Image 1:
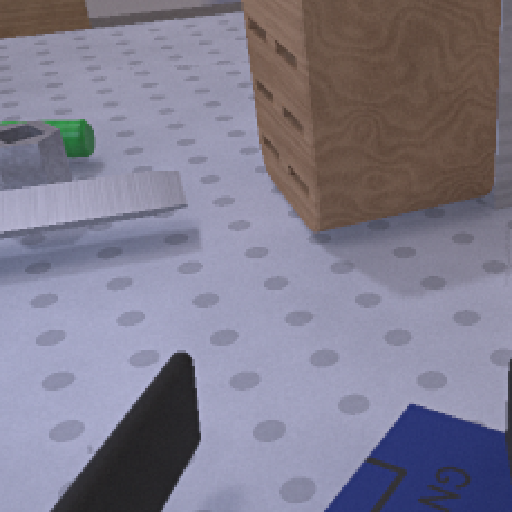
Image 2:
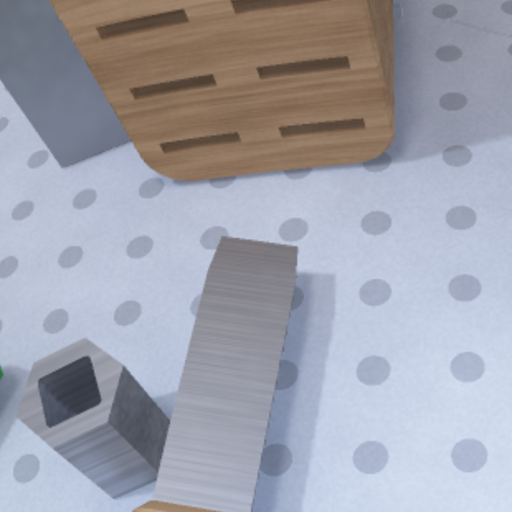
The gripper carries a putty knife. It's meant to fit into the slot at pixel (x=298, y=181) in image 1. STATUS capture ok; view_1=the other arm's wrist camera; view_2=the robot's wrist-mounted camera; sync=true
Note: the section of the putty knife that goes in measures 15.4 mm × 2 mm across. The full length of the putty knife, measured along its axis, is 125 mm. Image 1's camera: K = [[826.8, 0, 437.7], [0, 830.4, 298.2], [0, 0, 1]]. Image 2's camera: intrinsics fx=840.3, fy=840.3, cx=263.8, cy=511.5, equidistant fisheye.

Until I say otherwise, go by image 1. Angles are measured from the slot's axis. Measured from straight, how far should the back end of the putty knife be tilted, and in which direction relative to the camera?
5°, toward the camera
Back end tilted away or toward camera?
away
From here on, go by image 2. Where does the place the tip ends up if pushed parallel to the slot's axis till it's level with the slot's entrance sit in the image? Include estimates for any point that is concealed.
(272, 134)
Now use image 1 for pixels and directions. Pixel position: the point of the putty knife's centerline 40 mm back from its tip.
(10, 213)
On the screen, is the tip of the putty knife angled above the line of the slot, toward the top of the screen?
No
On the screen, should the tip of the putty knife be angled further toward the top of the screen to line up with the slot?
Yes
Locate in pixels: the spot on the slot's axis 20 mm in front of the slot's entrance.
(220, 196)
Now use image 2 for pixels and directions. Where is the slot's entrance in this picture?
(322, 128)
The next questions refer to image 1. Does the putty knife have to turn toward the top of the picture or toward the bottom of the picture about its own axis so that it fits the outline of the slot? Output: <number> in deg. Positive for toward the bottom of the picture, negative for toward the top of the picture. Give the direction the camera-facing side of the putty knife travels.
-15
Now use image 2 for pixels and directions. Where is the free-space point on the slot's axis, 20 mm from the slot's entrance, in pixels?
(316, 205)
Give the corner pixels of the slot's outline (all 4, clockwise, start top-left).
(278, 127), (363, 118), (366, 129), (282, 138)
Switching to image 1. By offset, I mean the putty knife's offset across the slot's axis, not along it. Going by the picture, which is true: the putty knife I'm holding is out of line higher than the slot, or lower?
higher
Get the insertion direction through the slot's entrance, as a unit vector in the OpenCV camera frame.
[0.90, -0.24, 0.37]
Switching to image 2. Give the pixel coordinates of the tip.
(259, 242)
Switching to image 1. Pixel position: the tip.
(183, 188)
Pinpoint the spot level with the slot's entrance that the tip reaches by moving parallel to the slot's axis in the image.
(287, 168)
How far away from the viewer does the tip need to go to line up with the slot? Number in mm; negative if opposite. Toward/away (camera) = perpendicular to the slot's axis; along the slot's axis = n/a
-9
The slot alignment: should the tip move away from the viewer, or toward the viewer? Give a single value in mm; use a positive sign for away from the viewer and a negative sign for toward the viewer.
-9
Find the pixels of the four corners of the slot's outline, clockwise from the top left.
(288, 164), (308, 188), (309, 200), (289, 175)
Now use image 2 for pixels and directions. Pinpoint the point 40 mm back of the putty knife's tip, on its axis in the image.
(214, 447)
